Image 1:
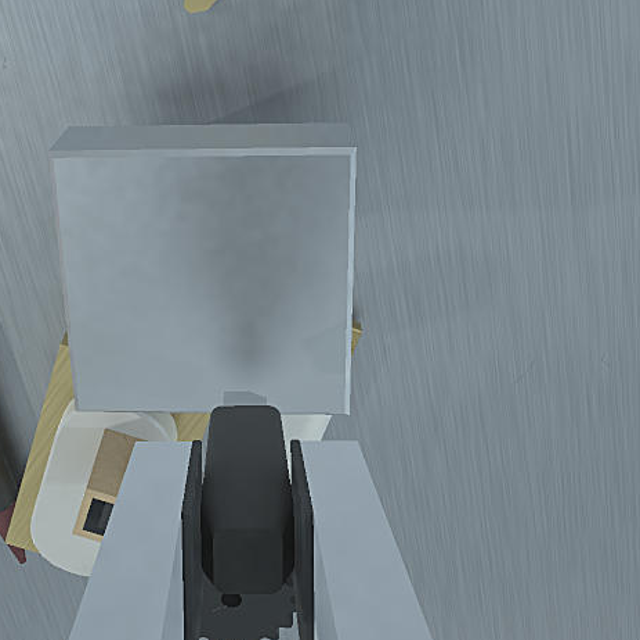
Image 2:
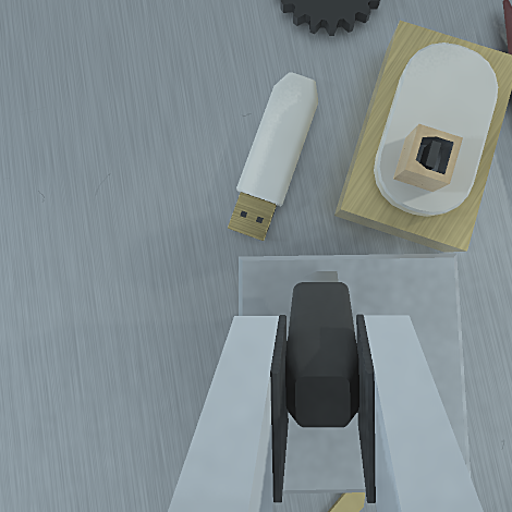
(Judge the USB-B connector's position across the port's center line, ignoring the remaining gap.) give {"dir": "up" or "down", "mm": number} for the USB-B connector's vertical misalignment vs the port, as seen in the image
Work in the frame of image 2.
{"dir": "down", "mm": 31.5}
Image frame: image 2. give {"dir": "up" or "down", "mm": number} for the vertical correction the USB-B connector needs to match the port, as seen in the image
{"dir": "up", "mm": 31.5}
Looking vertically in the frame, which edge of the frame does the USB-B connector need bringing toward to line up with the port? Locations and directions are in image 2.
The top edge
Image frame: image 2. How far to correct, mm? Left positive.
-28.1 mm
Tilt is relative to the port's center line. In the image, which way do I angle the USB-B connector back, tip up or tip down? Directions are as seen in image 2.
Tip down
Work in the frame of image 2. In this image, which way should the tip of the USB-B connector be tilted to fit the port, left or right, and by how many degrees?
Left, 2 degrees
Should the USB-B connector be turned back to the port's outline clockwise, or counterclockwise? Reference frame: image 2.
clockwise
